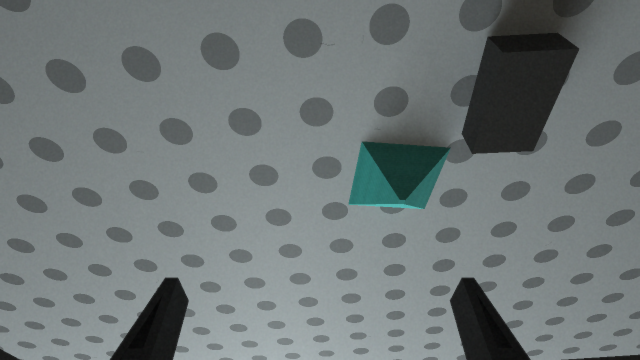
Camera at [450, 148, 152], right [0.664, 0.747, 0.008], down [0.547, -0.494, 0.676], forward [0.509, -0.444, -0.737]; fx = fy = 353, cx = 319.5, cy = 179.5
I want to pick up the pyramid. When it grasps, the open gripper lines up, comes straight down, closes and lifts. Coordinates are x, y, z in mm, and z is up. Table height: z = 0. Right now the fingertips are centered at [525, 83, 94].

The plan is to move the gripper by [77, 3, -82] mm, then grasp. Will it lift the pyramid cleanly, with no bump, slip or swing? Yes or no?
No

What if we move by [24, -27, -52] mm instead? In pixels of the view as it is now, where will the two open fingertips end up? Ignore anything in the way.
[222, 231] and [395, 232]

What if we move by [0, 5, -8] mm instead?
[200, 260] and [462, 260]

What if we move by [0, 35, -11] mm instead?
[264, 212] and [556, 213]
